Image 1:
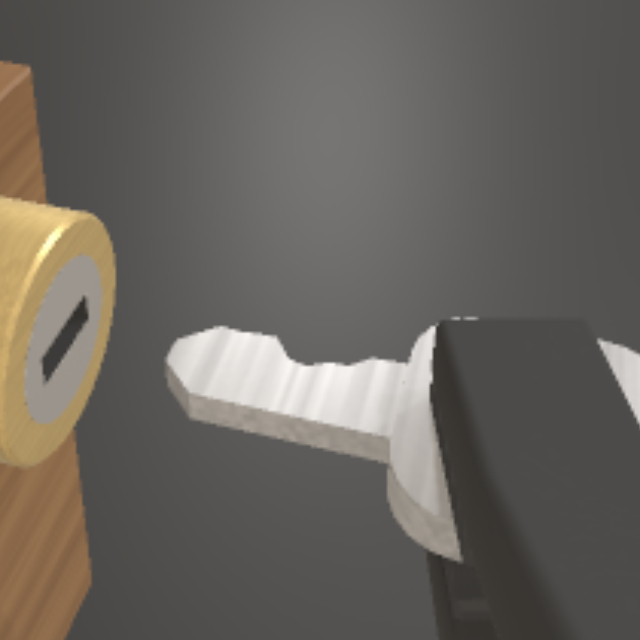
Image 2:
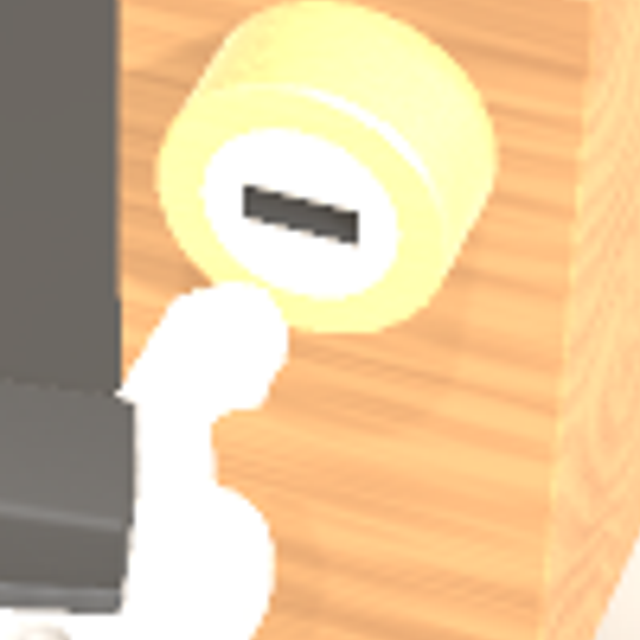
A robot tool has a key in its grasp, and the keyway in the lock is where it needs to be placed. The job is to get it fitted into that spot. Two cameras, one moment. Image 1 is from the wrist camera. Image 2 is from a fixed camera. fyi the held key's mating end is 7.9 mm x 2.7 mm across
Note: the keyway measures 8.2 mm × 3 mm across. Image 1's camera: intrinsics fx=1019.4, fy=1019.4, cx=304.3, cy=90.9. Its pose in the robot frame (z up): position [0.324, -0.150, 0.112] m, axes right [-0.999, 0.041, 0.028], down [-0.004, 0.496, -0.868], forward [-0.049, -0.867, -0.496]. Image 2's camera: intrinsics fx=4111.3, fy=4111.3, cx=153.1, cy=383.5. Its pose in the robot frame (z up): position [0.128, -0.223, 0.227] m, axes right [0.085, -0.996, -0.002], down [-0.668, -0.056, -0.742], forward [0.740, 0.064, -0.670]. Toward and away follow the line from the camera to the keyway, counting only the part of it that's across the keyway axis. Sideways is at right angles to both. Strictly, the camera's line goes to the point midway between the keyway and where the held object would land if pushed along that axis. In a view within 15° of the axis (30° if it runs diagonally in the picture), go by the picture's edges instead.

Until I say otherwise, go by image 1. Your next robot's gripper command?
It's lined up and straight, so slide it straight in.
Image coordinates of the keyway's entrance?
(65, 338)
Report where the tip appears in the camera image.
(171, 362)
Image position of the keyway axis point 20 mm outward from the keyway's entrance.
(297, 387)
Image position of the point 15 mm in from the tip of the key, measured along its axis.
(351, 401)
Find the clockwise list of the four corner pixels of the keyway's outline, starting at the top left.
(85, 292), (88, 319), (44, 386), (40, 359)
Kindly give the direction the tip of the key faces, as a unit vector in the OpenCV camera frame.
[-0.97, -0.15, 0.21]
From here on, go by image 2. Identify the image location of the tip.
(249, 300)
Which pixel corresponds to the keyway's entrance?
(300, 214)
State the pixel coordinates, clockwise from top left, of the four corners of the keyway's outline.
(242, 182), (358, 211), (357, 246), (242, 217)
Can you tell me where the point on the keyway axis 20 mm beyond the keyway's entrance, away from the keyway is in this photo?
(190, 401)
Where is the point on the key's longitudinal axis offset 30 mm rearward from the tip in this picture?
(71, 604)
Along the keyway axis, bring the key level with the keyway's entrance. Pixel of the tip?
(299, 214)
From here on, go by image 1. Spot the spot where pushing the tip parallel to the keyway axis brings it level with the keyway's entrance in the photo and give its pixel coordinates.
(65, 339)
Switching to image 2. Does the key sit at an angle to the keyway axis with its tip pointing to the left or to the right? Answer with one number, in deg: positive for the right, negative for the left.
0
